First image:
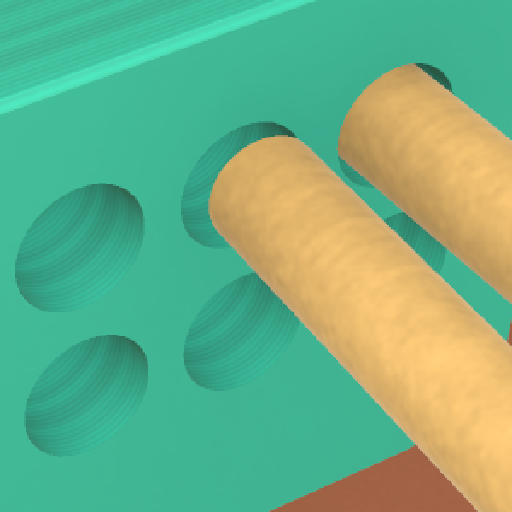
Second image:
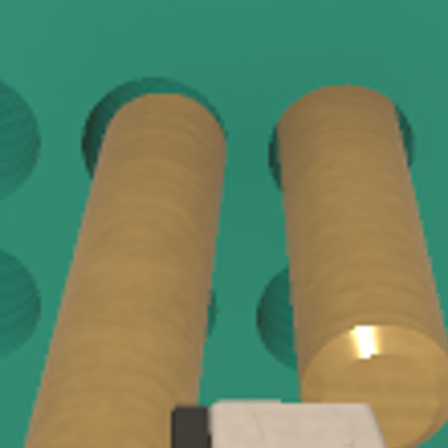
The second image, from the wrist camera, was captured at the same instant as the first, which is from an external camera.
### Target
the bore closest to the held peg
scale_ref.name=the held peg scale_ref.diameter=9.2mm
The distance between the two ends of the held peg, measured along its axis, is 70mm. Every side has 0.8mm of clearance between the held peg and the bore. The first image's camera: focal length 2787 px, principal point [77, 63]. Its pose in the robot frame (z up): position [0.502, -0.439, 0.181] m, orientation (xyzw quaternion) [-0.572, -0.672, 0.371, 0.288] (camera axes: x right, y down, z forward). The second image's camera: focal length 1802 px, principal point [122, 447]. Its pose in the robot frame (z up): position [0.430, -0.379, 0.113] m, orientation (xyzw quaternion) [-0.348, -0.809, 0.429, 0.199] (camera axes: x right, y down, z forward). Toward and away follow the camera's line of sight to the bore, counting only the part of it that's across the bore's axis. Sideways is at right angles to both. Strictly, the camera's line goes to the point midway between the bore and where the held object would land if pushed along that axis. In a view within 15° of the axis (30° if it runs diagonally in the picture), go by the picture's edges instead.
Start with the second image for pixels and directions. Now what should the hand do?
Swing the held peg's tail end 3° right, pivoting on its tip. Shift the held peg 1 mm left. Then guide it straight in.
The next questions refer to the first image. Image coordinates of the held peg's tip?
[254, 180]
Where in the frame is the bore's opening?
[242, 185]
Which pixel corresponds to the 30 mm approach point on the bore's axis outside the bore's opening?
[488, 409]
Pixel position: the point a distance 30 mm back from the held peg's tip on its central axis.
[480, 412]
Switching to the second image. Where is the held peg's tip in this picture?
[165, 144]
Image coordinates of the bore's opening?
[154, 146]
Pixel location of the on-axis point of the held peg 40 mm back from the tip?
[112, 432]
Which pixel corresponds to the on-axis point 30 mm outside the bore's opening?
[143, 347]
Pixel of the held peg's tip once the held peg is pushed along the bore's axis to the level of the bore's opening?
[165, 142]
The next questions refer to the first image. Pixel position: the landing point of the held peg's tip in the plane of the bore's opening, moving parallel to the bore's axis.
[252, 178]
